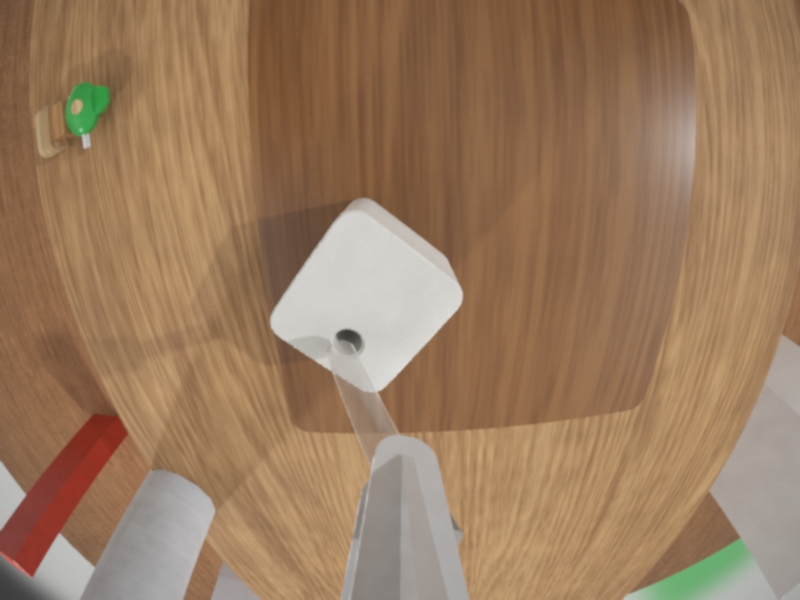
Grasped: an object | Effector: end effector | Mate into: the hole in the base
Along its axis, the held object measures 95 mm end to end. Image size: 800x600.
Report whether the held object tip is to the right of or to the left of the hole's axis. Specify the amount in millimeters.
2.1 mm left
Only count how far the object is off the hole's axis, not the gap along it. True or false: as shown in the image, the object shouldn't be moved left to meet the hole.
True
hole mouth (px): [347, 343]
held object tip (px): [340, 351]
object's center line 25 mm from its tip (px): [355, 385]
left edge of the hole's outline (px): [332, 340]
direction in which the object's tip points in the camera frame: [-0.36, -0.39, 0.85]
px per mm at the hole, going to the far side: 1.9
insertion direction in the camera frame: [-0.01, -0.38, 0.92]
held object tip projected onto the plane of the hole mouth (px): [342, 342]
